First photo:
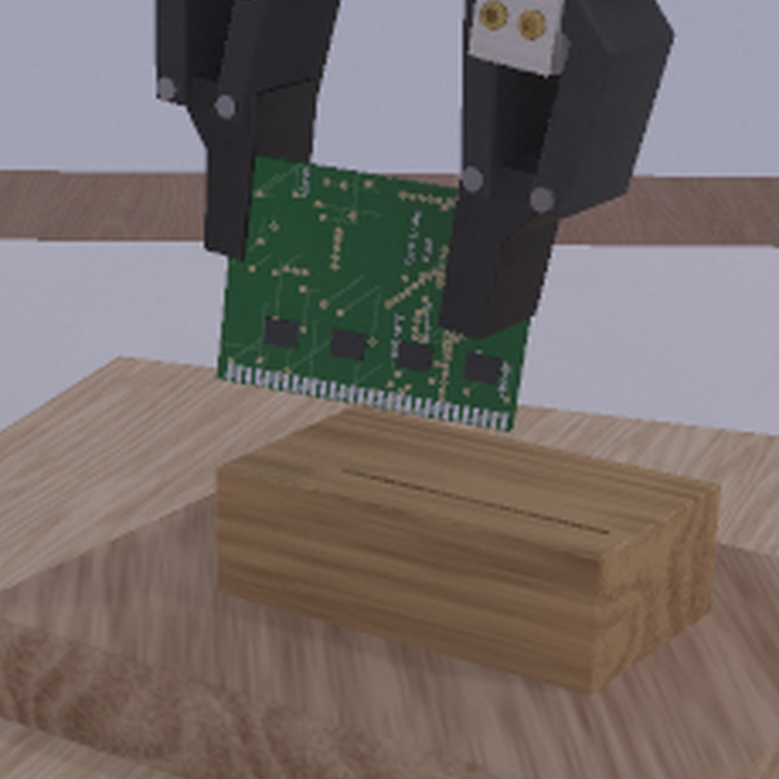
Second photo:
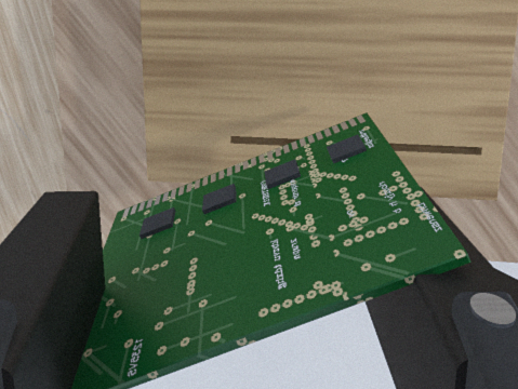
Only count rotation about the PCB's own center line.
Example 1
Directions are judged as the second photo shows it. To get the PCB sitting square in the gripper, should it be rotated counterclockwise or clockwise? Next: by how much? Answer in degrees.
22.6° clockwise
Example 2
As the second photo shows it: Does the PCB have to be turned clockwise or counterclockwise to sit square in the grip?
Clockwise
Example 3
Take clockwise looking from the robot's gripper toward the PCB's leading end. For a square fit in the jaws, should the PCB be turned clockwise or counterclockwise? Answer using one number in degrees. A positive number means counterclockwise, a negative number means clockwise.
-22.6
